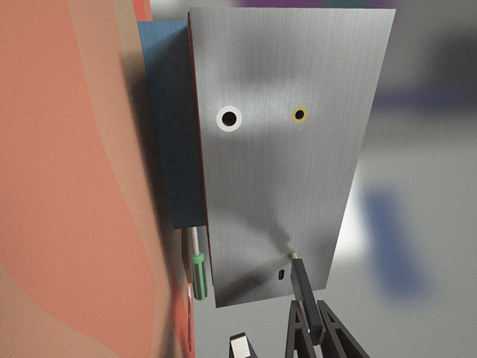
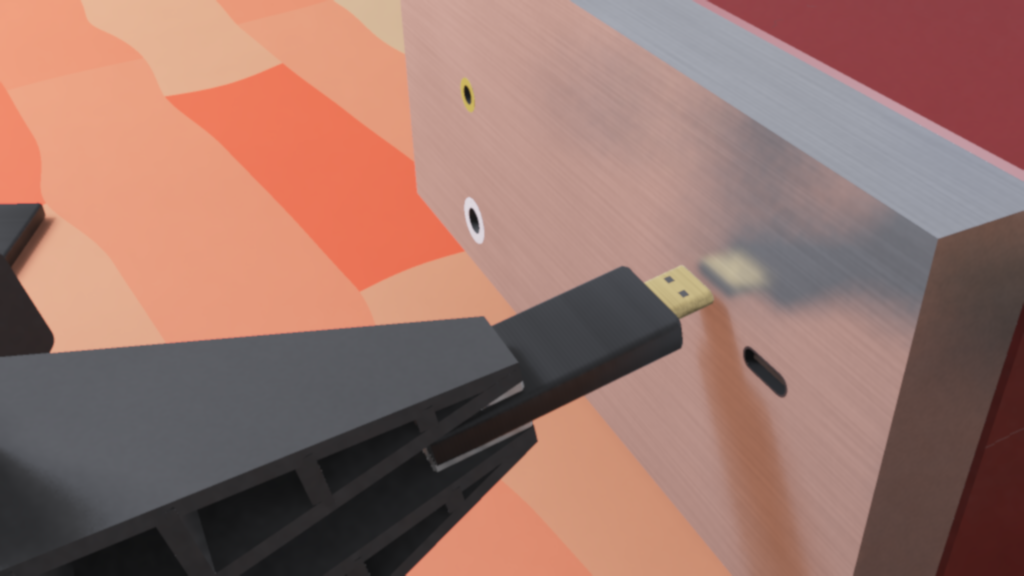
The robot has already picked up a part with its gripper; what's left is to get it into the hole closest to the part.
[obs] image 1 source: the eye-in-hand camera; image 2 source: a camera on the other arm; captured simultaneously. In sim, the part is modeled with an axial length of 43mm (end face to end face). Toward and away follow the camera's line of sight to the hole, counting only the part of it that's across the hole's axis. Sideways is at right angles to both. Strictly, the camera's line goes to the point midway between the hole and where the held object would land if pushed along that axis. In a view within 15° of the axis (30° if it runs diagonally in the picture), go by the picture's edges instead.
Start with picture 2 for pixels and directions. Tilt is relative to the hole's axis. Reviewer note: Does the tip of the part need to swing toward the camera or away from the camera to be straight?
The tip needs to swing 8° away from the camera.

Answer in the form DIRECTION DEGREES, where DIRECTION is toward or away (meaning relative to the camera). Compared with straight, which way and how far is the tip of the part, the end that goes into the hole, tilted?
toward 8

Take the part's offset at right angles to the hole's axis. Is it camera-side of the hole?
No.

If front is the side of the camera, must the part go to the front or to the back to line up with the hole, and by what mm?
To the front, 6.4 mm.

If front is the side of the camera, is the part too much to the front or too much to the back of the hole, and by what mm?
Too much to the back, 6.4 mm.

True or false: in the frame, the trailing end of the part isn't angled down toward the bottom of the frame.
False

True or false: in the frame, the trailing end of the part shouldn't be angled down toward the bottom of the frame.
True

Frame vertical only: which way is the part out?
Toward the top
